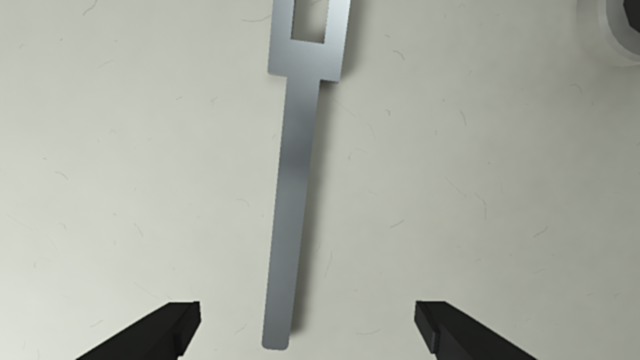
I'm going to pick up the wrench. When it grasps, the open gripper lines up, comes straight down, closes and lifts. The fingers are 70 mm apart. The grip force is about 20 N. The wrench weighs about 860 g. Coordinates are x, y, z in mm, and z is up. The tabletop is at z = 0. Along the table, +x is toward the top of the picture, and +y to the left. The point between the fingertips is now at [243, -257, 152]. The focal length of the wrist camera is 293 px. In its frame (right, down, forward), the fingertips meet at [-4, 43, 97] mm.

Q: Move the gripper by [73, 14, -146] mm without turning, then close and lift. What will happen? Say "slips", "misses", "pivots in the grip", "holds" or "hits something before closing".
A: pivots in the grip

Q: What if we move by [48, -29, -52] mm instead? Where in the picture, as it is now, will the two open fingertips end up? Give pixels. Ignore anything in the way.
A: [297, 145] and [445, 147]

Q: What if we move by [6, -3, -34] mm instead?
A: [235, 247] and [395, 247]

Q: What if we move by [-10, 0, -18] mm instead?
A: [220, 304] and [396, 303]
